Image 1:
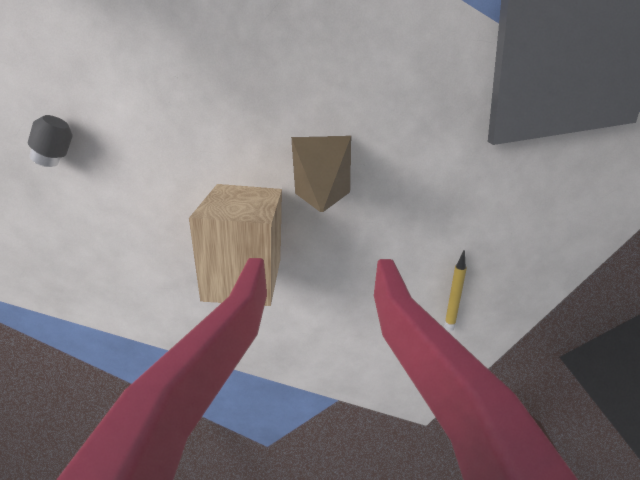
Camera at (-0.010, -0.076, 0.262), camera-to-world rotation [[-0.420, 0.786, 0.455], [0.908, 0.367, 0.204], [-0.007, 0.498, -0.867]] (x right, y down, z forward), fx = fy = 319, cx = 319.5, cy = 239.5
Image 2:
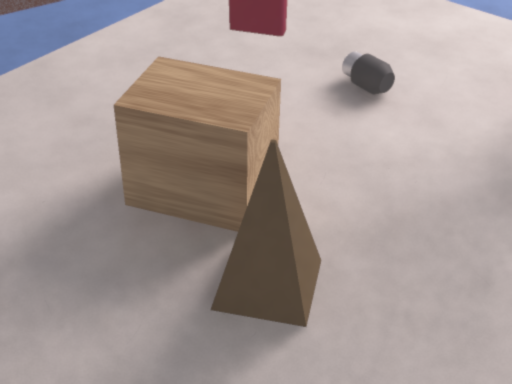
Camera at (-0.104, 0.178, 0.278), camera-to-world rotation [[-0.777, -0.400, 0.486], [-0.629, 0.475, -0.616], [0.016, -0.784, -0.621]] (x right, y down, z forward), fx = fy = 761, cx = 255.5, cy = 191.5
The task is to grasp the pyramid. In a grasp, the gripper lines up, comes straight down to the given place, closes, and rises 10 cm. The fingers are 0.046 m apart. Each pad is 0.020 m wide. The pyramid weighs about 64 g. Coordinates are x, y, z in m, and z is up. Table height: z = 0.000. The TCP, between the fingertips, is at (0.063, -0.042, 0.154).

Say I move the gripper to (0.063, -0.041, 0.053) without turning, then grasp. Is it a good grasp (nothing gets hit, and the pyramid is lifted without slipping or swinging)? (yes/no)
yes
